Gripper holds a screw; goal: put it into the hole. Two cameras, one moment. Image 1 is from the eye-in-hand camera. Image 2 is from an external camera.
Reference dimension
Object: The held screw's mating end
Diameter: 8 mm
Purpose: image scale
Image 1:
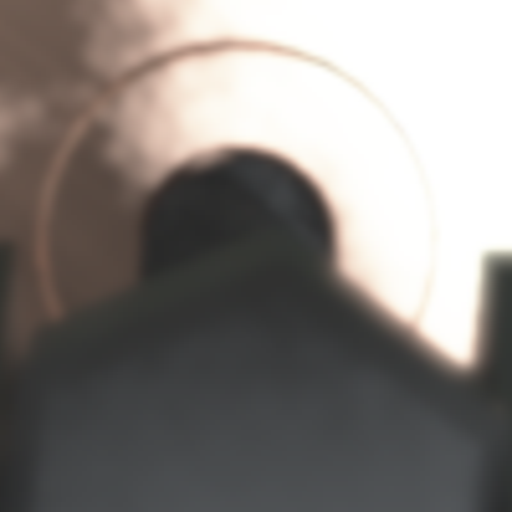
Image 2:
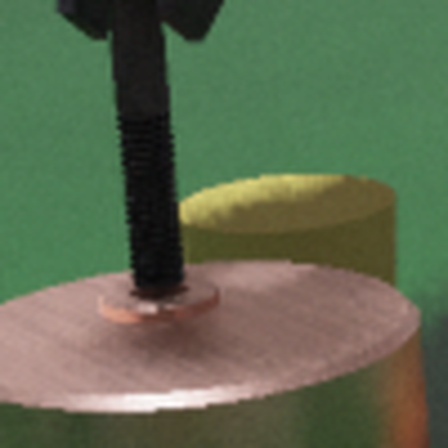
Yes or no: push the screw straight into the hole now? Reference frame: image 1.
Yes. It's lined up and straight, so push it straight in.
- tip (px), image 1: (239, 250)
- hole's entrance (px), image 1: (238, 243)
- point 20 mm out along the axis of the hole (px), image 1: (244, 325)
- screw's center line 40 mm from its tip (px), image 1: (246, 460)
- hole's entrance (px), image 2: (159, 291)
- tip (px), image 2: (158, 281)
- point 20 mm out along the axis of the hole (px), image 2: (146, 157)
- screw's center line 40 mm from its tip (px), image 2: (134, 11)
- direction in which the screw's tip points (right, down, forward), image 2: [0.04, 0.96, 0.26]
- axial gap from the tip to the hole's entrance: 1.4 mm
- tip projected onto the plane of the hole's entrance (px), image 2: (159, 291)
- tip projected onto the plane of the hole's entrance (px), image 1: (239, 245)
